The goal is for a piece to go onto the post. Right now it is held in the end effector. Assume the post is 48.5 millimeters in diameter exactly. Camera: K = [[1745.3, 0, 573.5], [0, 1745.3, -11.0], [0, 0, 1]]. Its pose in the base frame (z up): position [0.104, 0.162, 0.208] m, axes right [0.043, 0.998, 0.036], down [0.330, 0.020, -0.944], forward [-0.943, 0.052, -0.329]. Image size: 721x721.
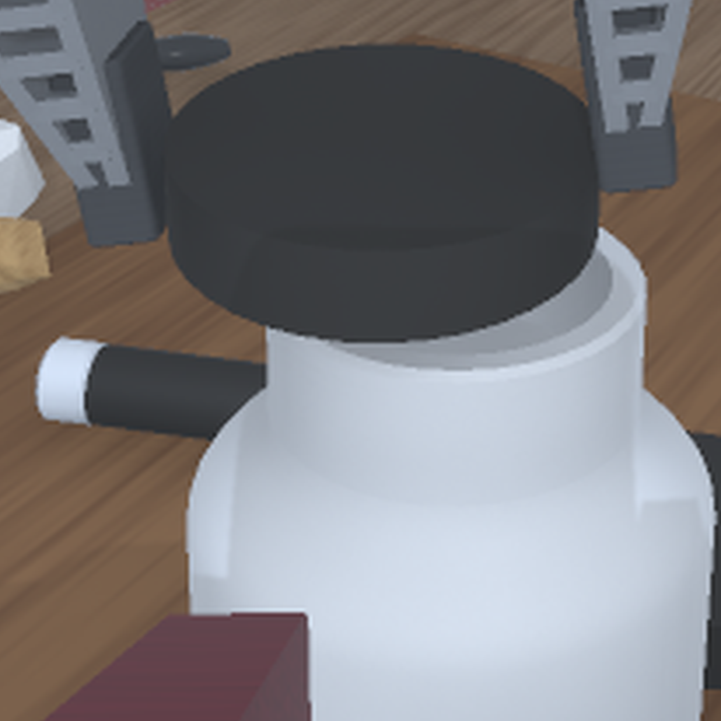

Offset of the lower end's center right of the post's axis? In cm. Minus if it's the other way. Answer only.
-0.91
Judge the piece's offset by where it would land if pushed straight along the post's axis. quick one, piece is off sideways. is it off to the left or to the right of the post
to the left
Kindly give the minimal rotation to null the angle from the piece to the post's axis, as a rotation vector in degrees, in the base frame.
[0, -4, 0]
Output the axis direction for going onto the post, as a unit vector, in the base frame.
[0.00, 0.00, -1.00]
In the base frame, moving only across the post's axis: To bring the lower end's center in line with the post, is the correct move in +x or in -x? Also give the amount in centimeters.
0.08 cm +x
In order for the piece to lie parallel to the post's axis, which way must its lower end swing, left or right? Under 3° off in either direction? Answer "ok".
ok
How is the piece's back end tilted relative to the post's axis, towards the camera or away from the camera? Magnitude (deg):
4° towards
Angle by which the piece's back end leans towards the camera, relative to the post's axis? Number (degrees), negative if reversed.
+4
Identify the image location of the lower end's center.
(386, 221)
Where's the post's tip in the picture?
(457, 273)
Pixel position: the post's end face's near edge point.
(460, 370)
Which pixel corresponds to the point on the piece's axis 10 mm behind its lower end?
(386, 151)
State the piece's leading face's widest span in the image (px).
428
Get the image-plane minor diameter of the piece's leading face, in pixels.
221
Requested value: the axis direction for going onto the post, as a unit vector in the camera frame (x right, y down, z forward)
[-0.04, 0.94, 0.33]
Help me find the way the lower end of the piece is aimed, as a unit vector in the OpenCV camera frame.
[-0.04, 0.92, 0.39]
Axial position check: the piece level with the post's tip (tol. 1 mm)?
No
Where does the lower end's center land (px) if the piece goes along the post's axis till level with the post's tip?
(386, 269)
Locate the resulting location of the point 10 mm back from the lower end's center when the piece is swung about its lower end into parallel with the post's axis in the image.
(386, 149)
